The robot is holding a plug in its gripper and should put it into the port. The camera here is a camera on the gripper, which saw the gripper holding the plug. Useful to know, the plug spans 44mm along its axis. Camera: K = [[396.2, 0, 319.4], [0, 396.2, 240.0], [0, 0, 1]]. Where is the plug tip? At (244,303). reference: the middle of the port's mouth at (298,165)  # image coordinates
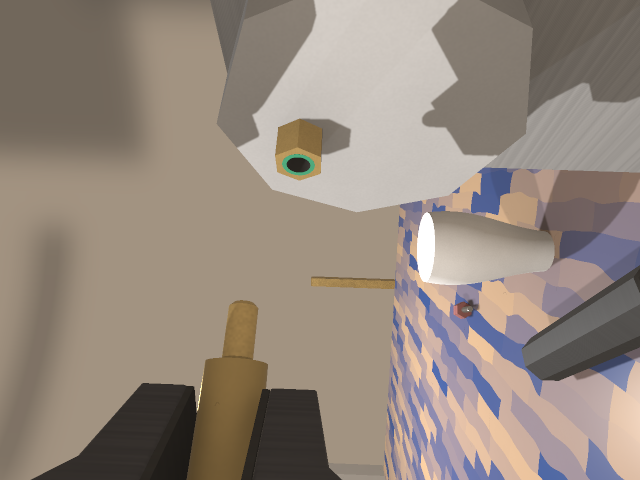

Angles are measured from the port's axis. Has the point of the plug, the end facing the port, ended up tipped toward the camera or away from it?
Toward the camera
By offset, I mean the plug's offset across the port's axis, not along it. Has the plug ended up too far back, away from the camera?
No
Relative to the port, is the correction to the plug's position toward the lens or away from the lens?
Away from the lens
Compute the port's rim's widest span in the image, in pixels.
24 px
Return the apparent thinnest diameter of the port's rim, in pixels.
15 px
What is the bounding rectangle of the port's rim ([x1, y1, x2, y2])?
[286, 157, 310, 172]
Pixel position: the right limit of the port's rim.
(310,166)
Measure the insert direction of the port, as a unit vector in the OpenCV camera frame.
[0.04, -0.88, 0.48]
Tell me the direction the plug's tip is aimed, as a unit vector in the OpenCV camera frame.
[0.03, -0.89, 0.45]
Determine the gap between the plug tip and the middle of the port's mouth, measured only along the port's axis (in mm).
39.4 mm
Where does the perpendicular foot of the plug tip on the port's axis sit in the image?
(286,316)
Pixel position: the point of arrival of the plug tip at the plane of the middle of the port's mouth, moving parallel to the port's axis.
(265,144)
